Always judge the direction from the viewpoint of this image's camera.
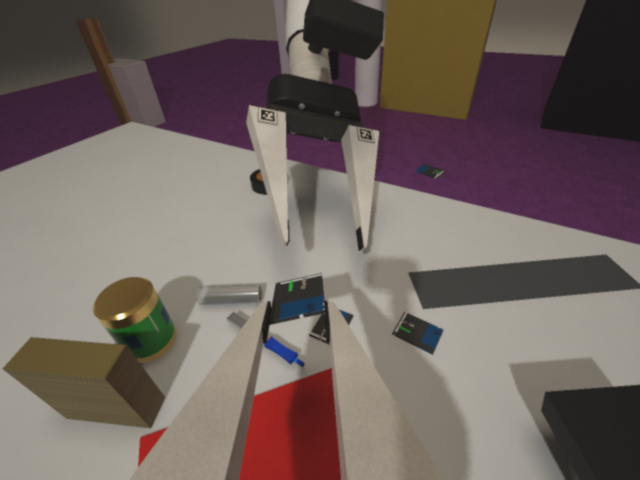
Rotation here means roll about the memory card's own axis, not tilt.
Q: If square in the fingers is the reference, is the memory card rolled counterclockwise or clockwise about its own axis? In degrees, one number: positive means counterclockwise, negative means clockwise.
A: 13.6

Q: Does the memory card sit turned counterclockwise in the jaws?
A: yes
